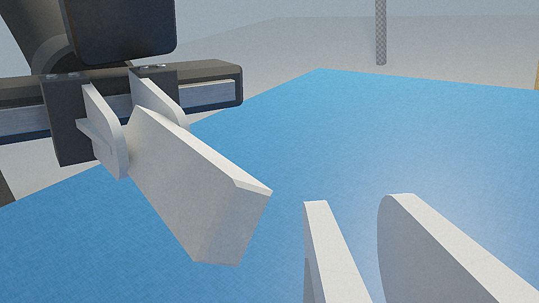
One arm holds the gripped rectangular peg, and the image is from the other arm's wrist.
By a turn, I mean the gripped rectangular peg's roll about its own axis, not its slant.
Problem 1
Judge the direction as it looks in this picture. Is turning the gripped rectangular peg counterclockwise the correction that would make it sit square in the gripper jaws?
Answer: yes

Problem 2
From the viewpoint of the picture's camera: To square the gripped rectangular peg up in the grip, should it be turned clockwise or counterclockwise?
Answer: counterclockwise
